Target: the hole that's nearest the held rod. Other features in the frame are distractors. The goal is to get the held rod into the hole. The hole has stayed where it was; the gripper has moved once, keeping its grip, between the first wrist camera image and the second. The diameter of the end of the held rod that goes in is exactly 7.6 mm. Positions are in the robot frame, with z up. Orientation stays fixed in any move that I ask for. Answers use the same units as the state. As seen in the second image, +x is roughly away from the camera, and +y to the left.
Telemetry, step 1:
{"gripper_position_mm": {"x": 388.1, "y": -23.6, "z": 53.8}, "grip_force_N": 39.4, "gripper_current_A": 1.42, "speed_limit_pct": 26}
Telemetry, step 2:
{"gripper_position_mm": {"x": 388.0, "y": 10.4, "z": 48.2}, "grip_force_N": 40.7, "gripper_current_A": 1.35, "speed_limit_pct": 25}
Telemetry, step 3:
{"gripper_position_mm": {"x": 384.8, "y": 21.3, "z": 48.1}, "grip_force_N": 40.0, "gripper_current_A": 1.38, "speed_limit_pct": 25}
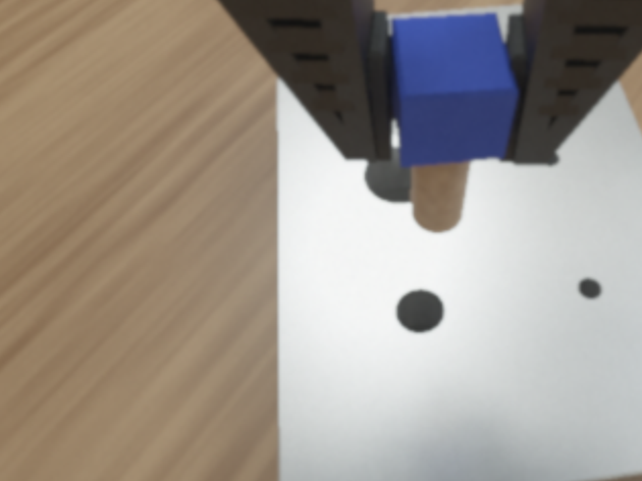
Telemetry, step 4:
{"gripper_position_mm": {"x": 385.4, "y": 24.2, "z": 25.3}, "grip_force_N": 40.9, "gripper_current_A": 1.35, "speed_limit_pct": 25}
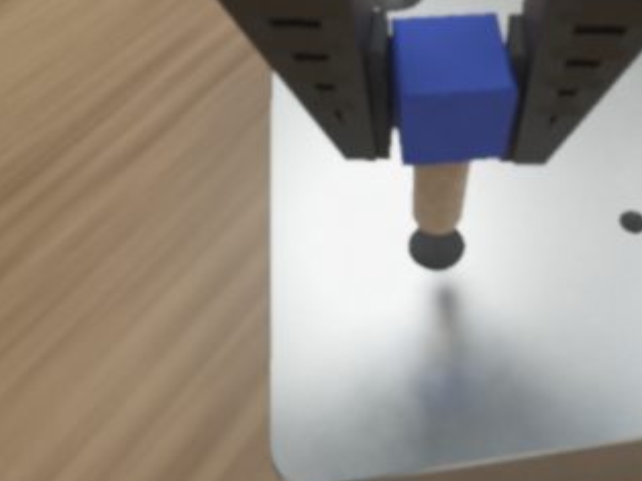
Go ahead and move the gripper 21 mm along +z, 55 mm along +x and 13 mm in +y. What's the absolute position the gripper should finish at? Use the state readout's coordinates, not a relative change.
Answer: {"x": 440.4, "y": 37.2, "z": 46.3}
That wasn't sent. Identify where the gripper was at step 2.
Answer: {"x": 388.0, "y": 10.4, "z": 48.2}
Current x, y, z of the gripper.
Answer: {"x": 385.4, "y": 24.2, "z": 25.3}
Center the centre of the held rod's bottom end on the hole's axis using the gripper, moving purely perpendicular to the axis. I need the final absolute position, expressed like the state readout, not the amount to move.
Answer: {"x": 386.4, "y": 24.3, "z": 25.3}
